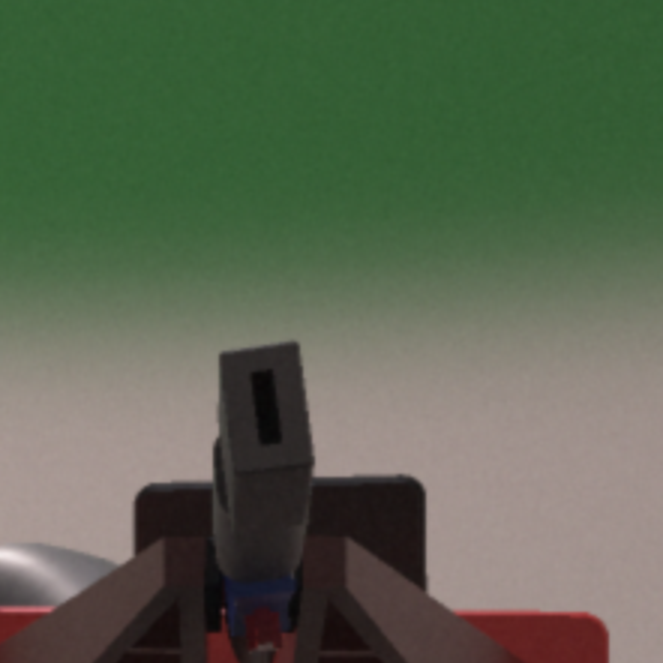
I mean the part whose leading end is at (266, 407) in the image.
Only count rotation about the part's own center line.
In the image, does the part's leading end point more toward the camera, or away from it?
toward
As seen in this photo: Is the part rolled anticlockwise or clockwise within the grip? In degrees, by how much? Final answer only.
anticlockwise, 7.6°
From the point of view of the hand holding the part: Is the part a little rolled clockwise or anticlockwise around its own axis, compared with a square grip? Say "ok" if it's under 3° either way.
clockwise
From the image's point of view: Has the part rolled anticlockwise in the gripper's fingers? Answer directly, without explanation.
yes
